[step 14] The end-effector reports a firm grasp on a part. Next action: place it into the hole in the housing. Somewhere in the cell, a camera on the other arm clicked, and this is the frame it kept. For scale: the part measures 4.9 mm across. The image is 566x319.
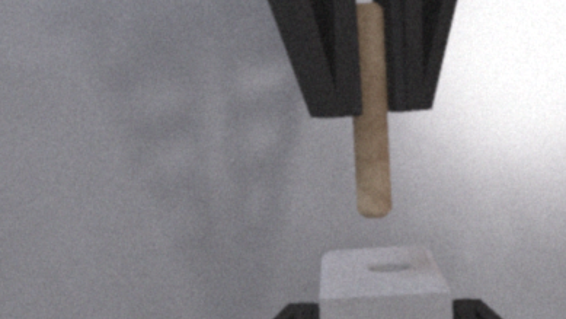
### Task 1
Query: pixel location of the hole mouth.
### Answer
[388, 266]

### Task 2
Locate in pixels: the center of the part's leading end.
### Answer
[374, 216]

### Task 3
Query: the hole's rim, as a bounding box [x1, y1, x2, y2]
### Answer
[367, 261, 409, 271]

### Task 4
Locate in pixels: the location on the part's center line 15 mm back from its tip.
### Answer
[369, 107]

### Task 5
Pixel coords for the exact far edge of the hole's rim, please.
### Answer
[388, 261]

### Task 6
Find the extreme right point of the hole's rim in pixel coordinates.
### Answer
[409, 265]

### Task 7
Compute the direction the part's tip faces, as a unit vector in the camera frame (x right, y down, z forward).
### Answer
[0.05, 1.00, 0.07]

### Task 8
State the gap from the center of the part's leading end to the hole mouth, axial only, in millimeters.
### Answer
8.6 mm

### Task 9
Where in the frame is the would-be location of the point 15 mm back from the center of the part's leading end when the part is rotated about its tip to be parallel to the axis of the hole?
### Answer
[369, 107]

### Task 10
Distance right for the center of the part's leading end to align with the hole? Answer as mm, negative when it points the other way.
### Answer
1.6

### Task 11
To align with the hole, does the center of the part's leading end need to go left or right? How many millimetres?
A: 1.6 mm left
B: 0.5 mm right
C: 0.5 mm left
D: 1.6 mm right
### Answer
D

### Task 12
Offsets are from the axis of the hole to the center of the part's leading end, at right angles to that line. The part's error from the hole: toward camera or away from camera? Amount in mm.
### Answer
Toward camera, 6.6 mm.

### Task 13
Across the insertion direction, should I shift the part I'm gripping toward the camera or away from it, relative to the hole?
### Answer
I should shift it away from the camera.

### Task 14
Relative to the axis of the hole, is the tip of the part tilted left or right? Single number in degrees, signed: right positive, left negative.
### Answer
0.0

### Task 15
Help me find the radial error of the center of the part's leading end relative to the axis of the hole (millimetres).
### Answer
6.8 mm
